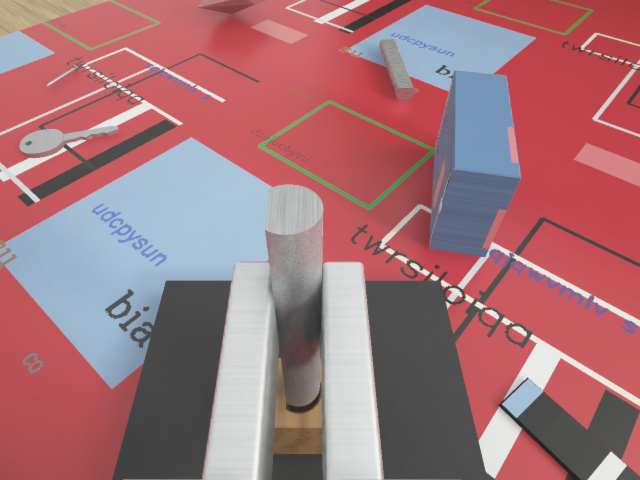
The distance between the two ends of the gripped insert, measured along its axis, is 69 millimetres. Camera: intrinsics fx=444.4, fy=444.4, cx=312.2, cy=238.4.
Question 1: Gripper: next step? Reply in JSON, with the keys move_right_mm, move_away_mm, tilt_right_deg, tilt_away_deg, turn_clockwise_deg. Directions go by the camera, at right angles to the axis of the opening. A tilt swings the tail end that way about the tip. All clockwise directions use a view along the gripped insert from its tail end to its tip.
{"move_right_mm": -0.1, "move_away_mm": 0.0, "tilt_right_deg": 0, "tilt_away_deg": 0, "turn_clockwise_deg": 0}
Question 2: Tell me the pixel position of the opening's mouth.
(299, 390)
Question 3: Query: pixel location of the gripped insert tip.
(298, 385)
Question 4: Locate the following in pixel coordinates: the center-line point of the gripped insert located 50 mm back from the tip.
(291, 277)
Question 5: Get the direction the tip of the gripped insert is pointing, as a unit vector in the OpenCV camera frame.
[0.00, 0.66, 0.75]
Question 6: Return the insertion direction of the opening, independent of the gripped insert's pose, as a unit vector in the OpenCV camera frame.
[0.00, 0.66, 0.75]
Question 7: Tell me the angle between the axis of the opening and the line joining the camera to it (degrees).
23°
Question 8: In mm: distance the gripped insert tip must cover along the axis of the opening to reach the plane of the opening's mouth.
3.3 mm
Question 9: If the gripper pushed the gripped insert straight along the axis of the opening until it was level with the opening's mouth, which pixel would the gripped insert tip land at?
(299, 390)
